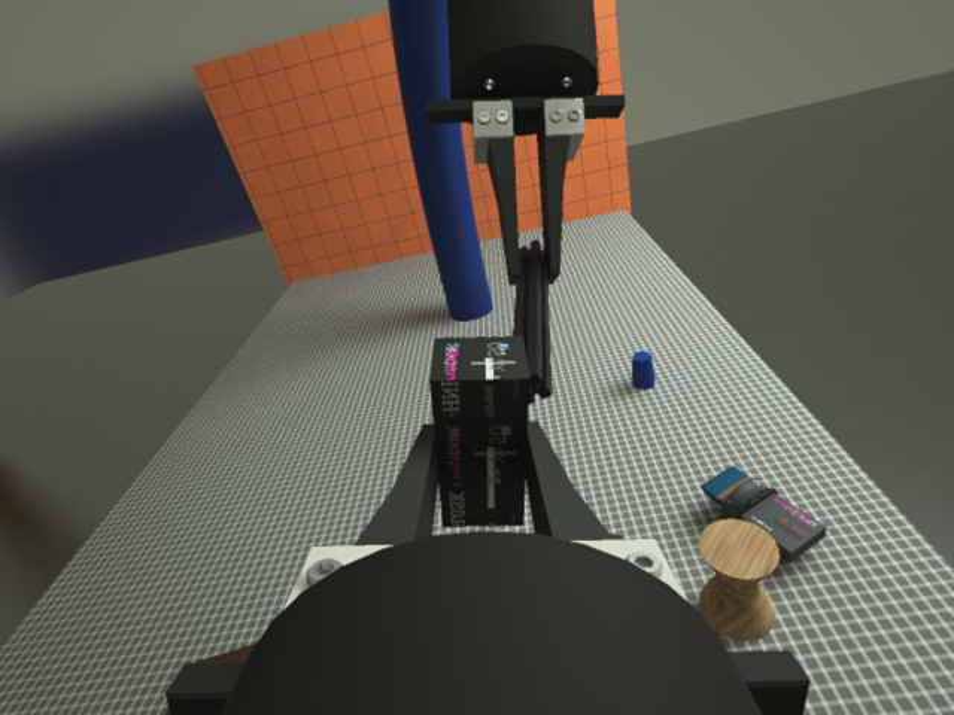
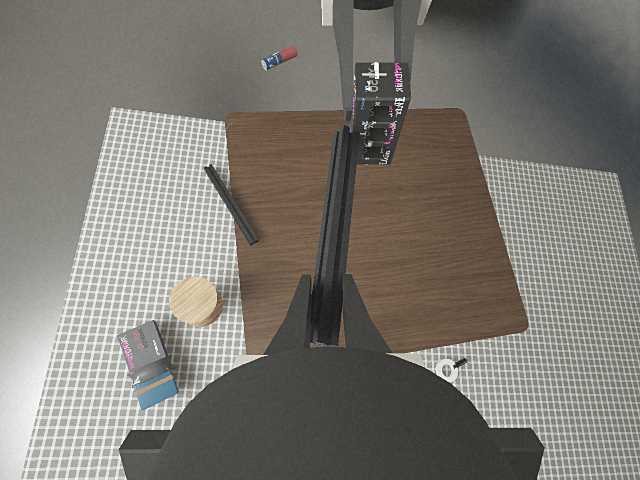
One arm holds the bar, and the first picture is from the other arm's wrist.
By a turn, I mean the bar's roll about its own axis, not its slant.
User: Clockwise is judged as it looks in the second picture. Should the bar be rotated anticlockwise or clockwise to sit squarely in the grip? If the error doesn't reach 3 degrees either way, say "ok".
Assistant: Anticlockwise
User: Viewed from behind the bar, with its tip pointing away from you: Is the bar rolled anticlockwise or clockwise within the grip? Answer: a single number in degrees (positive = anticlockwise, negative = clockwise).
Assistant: -31
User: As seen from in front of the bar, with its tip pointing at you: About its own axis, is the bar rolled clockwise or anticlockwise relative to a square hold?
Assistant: Anticlockwise
